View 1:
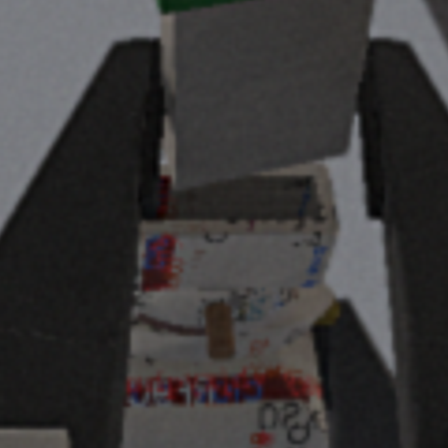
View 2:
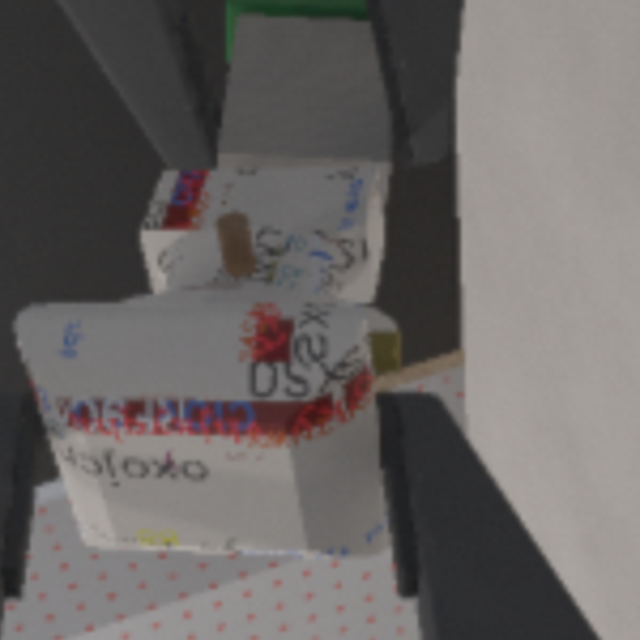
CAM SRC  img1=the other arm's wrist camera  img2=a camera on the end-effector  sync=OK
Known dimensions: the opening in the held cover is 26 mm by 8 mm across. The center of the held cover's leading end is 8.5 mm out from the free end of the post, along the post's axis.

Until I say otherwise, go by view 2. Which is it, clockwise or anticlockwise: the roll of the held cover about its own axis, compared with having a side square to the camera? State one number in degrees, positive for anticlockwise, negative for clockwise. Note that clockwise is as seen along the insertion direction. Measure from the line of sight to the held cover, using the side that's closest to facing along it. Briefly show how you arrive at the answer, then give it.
Across its leading end, its midline runs from (169, 206) to (381, 202)
Square to the camera, that would run from (169, 176) to (378, 233)
So it's rolled about 20° anticlockwise
=> 20
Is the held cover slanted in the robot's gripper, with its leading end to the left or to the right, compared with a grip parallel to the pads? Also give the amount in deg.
right, 11°
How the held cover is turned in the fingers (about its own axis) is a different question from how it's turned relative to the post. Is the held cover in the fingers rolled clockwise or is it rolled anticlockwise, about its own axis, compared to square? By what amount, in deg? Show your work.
Across its leading end, its midline runs from (169, 206) to (381, 202)
Square in the fingers, that would run from (168, 192) to (382, 217)
So it's rolled about 9° anticlockwise
=> anticlockwise, 9°
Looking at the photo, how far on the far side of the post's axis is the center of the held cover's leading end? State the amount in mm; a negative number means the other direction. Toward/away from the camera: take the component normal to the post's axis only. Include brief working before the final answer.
View 2: leading end at (273, 204), post at (302, 177)
View 1: leading end at (231, 197), post at (256, 151)
Let g be the gap along the axis, d the offset away from view 2's camera, and s the offset to the right in view 2
s ≈ -3.7 mm
In view 2 it looks 4.1 mm out along the axis: 0.6 g + 0.8 d + 0.01 s = 4.1
In view 1 it looks 6.9 mm out along the axis: 0.58 g - 0.76 d - 0.3 s = 6.9
Solving: g = 8.5 mm, d = -1.2 mm
=> -1.2
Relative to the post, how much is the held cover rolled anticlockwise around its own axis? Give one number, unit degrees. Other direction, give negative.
10
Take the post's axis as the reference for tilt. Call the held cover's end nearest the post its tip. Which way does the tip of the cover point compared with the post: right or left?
Right
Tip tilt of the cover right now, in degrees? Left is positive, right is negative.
-6°
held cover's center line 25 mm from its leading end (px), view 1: (212, 289)
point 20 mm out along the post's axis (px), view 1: (250, 227)
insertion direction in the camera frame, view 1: [0.05, -0.65, -0.76]
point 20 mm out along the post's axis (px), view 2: (295, 264)
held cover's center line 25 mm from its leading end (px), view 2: (242, 317)
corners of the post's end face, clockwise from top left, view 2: (216, 152), (390, 162), (386, 202), (216, 192)
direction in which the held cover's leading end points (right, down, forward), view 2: [0.19, -0.68, 0.71]
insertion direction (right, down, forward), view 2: [0.09, -0.70, 0.71]
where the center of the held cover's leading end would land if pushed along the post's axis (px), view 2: (277, 169)
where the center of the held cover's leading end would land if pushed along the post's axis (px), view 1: (233, 163)
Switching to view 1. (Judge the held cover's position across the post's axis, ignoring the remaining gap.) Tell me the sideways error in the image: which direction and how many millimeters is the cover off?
Left, 3.1 mm
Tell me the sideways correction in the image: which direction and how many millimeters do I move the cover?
Right, 3.1 mm
